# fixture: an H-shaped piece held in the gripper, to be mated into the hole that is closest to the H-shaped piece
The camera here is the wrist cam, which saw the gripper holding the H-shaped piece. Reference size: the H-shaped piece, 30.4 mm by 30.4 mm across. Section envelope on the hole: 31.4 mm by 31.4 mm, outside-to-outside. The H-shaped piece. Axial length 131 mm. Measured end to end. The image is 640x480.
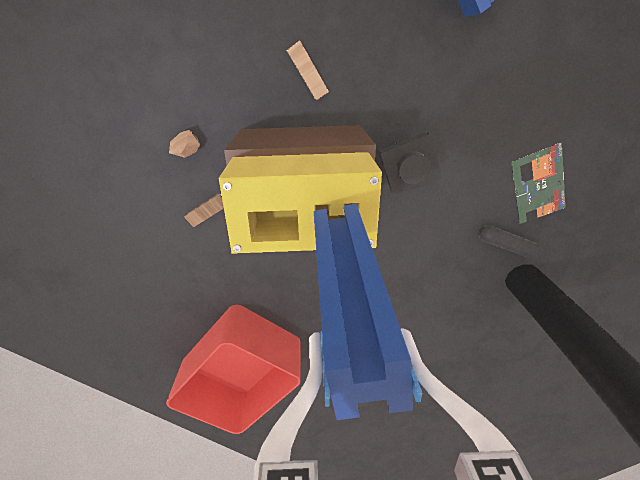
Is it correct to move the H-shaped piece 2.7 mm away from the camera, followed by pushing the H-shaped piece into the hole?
Not yet. Turn the H-shaped piece 9° clockwise, as seen from its rear end. Then make that move, and guide it straight in.
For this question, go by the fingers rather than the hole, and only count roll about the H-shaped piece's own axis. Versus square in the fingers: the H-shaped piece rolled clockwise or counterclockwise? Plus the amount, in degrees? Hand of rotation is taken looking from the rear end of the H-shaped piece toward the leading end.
Counterclockwise, 9°
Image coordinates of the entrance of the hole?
(336, 224)
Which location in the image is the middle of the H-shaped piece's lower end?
(337, 226)
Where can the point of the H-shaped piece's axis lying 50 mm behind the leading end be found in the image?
(345, 266)
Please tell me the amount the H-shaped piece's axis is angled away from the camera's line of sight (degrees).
29°
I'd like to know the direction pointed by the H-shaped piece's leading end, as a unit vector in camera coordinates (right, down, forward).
[-0.03, -0.50, 0.86]
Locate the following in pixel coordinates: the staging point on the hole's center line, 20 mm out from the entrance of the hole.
(339, 237)
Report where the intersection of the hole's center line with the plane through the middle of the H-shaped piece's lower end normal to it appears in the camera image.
(338, 229)
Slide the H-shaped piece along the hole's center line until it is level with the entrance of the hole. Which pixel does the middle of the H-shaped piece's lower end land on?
(336, 220)
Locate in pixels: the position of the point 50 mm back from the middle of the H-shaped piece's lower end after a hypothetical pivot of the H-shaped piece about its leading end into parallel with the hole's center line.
(346, 265)
